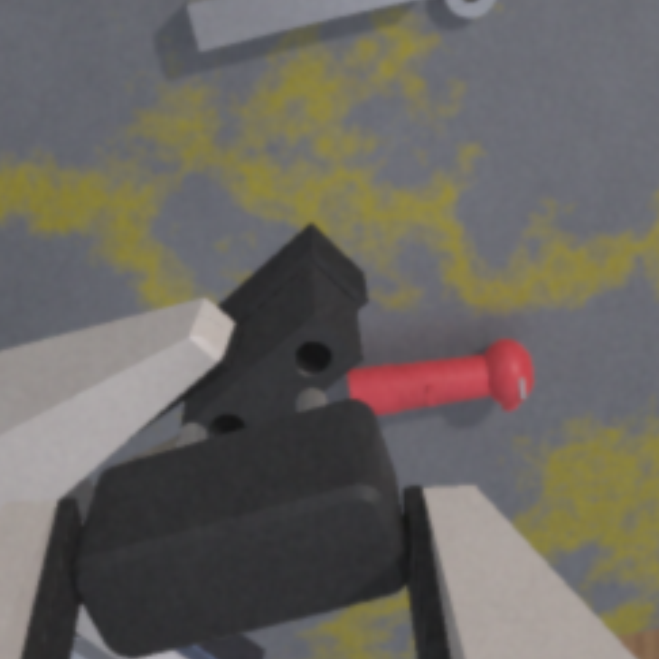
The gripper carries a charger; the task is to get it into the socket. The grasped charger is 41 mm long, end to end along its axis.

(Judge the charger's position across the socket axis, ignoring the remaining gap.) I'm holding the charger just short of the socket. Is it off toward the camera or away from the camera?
It's off toward the camera.
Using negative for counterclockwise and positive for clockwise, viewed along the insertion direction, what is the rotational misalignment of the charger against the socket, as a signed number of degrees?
+26°
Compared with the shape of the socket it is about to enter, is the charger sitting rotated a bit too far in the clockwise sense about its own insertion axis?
Yes
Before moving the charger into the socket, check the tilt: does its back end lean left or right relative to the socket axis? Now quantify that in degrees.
Left, 1°
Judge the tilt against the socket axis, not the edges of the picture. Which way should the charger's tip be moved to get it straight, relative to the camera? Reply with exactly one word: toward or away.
toward
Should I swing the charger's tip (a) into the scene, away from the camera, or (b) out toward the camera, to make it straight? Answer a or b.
b
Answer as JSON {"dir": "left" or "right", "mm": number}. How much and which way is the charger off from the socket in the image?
{"dir": "left", "mm": 2.6}
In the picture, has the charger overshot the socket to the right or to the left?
It has overshot to the left.
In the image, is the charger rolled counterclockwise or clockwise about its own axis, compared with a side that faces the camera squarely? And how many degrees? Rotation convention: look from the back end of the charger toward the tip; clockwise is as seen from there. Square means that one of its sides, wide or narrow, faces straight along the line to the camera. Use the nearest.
Counterclockwise, 24°
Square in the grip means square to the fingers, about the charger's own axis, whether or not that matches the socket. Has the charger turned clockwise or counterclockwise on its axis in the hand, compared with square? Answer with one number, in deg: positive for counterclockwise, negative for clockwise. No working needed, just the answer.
+16
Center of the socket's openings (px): (269, 395)
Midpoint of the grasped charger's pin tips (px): (251, 417)
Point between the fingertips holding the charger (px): (241, 523)
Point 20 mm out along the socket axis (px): (267, 469)
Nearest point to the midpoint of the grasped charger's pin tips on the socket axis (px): (268, 426)
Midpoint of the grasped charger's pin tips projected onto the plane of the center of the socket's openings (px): (253, 386)
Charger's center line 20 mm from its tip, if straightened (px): (247, 497)
